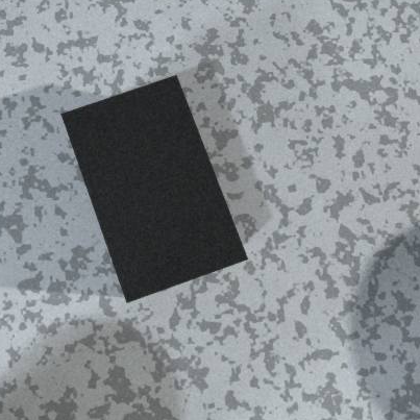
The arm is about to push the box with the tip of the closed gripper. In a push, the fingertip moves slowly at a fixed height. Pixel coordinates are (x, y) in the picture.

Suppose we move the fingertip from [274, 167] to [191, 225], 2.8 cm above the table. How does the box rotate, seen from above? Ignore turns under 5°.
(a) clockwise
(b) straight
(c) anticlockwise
a
